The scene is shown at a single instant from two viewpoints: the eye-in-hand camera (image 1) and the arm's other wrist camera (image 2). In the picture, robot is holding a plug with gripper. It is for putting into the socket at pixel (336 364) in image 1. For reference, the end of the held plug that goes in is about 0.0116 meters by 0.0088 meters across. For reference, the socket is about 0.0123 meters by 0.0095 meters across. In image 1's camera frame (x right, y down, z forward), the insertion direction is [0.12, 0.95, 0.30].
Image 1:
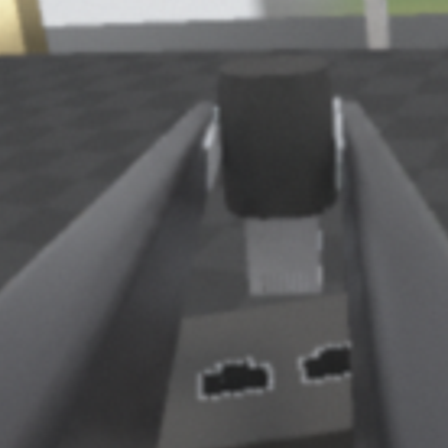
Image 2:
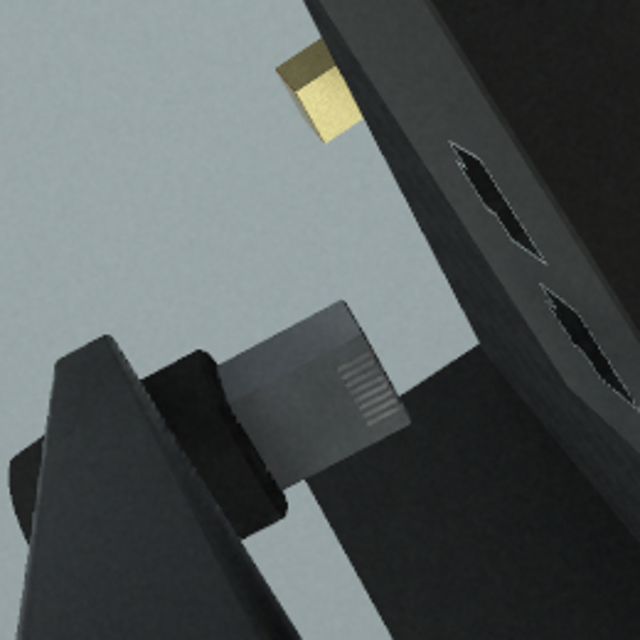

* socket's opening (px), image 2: [496, 200]
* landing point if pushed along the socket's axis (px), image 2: [533, 256]
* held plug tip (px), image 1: [286, 285]
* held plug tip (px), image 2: [377, 359]
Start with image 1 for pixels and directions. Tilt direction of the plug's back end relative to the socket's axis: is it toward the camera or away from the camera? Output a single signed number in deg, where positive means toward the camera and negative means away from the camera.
-2.6
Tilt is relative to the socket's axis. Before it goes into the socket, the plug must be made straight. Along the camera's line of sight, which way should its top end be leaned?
Toward the camera
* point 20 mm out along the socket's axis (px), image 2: [329, 311]
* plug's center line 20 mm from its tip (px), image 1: [279, 174]
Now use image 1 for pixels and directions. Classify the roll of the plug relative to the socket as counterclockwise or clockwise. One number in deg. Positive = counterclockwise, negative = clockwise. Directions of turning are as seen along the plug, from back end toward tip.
-7.5
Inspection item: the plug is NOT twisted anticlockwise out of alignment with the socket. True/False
True
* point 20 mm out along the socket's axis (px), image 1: [324, 270]
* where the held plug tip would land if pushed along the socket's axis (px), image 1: [300, 373]
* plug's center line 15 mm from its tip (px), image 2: [246, 428]
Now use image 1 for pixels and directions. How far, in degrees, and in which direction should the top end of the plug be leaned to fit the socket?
4.5° to the left
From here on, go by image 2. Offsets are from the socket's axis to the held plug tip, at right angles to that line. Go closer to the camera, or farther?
Closer.
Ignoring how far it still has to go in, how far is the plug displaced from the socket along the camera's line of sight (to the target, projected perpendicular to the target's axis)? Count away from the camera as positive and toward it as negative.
+2.6 mm
